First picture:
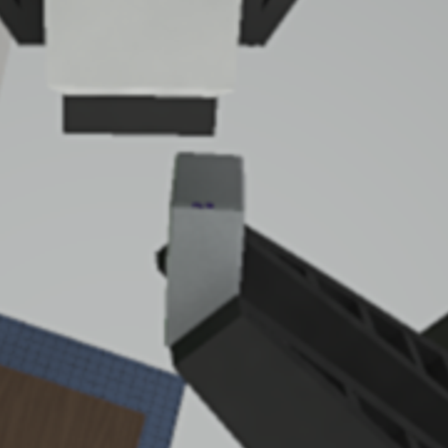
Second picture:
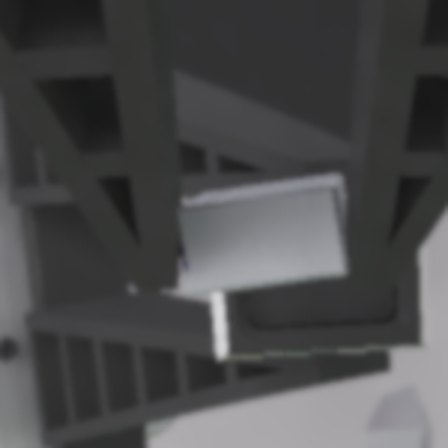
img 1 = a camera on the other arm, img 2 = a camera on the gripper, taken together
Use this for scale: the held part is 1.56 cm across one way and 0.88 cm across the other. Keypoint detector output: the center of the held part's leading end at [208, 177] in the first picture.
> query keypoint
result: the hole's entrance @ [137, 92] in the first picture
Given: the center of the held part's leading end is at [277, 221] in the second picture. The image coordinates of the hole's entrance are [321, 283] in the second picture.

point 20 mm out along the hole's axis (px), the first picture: [134, 229]
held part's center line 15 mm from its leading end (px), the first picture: [202, 282]
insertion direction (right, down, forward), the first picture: [0.02, -0.71, -0.71]
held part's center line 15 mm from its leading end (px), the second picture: [265, 235]
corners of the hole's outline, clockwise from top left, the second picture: [242, 242], [395, 234], [399, 325], [249, 333]
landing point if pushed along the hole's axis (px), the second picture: [276, 214]
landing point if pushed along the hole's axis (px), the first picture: [213, 111]
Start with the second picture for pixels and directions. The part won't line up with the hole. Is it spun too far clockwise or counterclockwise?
It's spun 5.0° too far counterclockwise.
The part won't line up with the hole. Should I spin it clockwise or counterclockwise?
Spin it 5.0° clockwise.
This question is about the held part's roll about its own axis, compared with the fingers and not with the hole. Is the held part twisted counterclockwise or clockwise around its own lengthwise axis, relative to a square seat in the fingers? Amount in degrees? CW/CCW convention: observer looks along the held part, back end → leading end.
8.8° counterclockwise
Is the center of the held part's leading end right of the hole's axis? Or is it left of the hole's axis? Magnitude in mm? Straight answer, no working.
5.3 mm left
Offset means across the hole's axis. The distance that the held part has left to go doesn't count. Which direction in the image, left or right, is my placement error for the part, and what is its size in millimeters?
Left, 5.3 mm
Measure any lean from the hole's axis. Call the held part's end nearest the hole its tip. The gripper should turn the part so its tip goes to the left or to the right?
So the tip goes to the left.
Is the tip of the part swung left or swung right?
It's swung right.
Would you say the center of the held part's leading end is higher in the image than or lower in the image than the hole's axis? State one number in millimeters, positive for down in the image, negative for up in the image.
-8.5
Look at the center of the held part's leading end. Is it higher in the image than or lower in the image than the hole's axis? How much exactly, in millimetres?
8.5 mm higher
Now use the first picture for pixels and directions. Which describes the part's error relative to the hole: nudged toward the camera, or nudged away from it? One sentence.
It's nudged toward the camera.
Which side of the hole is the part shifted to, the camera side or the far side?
The camera side, 4.2 mm.
